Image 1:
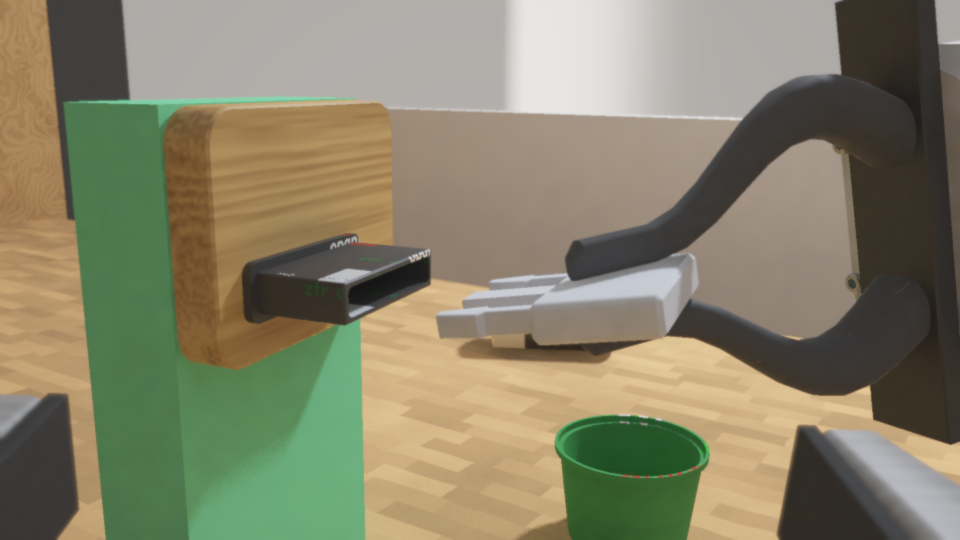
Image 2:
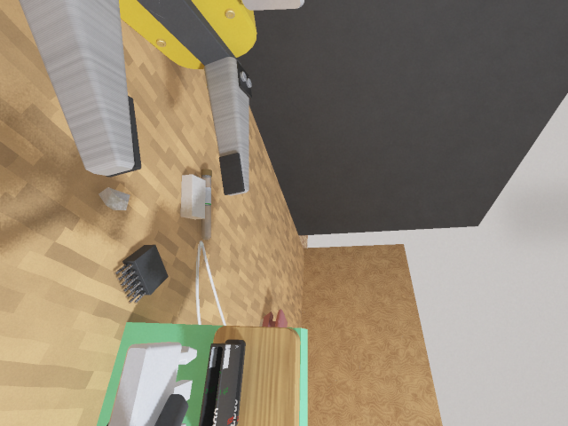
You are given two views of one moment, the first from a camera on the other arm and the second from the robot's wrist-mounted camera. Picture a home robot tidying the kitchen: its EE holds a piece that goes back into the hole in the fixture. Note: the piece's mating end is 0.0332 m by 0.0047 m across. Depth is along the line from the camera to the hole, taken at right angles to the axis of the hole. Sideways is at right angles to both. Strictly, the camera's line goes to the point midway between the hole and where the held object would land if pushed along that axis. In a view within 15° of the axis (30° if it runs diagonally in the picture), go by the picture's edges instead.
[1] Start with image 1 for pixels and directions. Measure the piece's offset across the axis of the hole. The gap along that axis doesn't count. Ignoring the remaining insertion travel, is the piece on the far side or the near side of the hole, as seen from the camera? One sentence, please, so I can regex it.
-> It is on the near side.

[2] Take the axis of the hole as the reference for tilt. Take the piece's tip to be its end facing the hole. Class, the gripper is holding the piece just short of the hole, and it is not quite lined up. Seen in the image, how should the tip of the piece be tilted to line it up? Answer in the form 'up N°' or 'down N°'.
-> up 10.1°

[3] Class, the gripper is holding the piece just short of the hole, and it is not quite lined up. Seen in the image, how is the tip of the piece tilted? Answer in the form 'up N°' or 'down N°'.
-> down 10.1°

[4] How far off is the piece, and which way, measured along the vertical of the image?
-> 2.8 mm toward the bottom

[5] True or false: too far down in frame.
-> True

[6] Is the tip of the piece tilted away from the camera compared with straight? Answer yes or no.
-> yes
